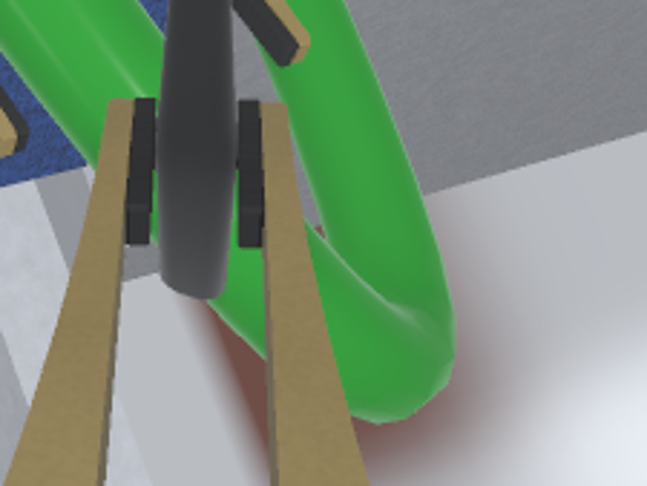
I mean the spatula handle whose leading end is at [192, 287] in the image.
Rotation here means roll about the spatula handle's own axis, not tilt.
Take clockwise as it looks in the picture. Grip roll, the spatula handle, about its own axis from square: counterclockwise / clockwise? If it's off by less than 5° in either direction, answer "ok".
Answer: clockwise
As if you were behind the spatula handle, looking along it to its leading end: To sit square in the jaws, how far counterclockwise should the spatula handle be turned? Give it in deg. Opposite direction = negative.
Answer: 17
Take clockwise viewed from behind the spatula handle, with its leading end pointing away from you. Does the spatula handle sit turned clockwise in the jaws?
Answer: yes
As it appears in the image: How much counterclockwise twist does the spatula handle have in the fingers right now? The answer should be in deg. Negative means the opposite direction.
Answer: -17
